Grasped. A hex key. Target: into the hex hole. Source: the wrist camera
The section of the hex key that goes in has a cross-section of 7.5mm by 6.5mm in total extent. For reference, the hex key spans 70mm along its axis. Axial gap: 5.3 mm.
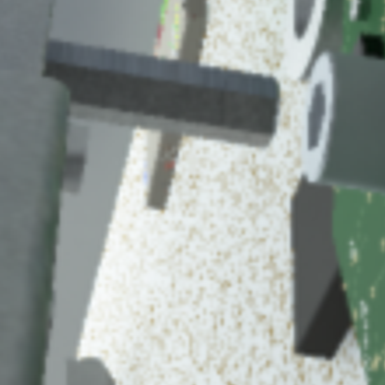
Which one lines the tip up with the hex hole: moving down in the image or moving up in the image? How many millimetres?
1 mm up
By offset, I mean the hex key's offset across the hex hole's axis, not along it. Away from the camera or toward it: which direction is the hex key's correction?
Away from the camera.
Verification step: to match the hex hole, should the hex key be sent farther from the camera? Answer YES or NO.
YES
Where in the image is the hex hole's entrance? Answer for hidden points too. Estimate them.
(316, 115)
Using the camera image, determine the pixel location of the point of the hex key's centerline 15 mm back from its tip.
(133, 90)
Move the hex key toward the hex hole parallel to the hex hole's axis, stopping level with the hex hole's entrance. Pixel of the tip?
(323, 121)
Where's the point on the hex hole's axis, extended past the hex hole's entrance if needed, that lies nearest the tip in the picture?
(268, 107)
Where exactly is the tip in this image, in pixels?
(274, 113)
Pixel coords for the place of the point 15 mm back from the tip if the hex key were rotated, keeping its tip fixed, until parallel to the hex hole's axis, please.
(133, 90)
